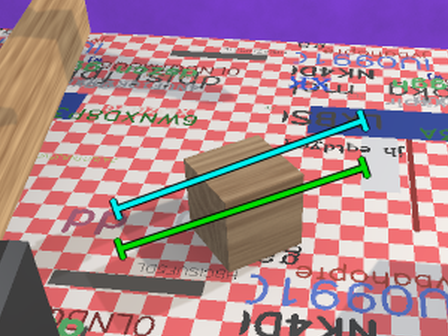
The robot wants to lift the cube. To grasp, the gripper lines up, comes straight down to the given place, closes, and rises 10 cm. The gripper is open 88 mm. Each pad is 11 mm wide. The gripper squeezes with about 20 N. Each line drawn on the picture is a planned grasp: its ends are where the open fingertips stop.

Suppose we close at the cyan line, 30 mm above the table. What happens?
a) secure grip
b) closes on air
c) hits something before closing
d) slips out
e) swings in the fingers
b
